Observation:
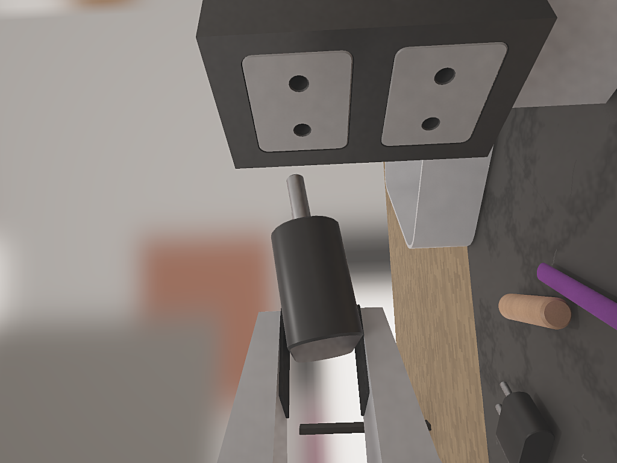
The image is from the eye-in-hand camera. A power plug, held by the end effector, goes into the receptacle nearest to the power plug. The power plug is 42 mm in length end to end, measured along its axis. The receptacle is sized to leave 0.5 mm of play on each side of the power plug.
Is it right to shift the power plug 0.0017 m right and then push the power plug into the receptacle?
No. Tilt the power plug's back end 8 deg left and 8 deg toward the camera, pivoting on its tip. Then make that move, and slide it straight in.

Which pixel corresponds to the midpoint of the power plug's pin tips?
(296, 195)

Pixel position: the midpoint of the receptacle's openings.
(300, 108)

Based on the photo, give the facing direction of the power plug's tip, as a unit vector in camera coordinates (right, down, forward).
[-0.17, -0.91, 0.39]

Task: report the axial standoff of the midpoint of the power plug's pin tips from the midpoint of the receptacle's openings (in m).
0.0336 m

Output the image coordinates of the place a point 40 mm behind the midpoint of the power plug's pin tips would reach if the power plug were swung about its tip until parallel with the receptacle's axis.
(298, 339)

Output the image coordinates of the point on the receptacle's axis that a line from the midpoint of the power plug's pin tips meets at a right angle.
(302, 194)
